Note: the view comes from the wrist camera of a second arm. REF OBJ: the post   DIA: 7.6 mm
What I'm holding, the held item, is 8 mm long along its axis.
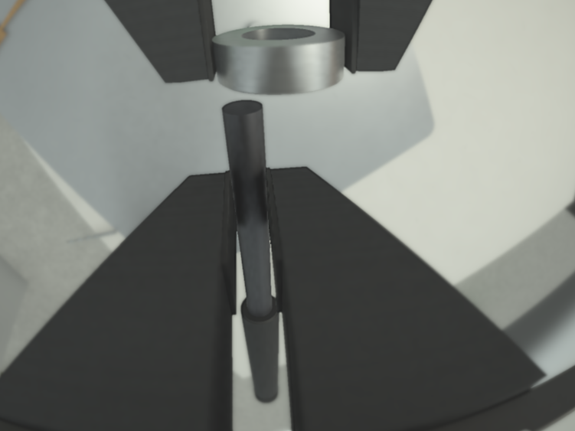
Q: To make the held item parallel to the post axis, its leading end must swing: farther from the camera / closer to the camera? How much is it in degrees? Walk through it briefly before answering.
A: Leading end at (280, 74)
10 mm back along its center line: (277, 19)
If it were straight, that would be at (277, 19)
The difference has a component of 0.0 px closer to the camera
At about 0.78 px/mm, that's 0.0 / 0.78 = 0.0 mm
Its rear end leans asin(0.0 / 10) = 0° that way
=> 0°
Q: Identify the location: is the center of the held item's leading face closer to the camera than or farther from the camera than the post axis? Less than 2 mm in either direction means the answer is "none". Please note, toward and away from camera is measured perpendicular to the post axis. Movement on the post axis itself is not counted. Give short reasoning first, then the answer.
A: Leading end at (280, 74), post at (242, 106)
Gap along the axis ≈ 5.4 mm
Pushed straight on, it lands at (281, 102)
Its miss has a component of 2.6 px farther from the camera
Scale that way ≈ 1.97 px/mm
Offset = 2.6 / 1.97 = 1.3 mm
=> none
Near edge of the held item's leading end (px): (286, 95)
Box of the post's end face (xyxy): [221, 99, 263, 115]
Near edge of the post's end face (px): (241, 114)
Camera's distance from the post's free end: 6.1 cm
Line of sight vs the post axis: 68°
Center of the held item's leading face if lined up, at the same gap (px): (239, 78)
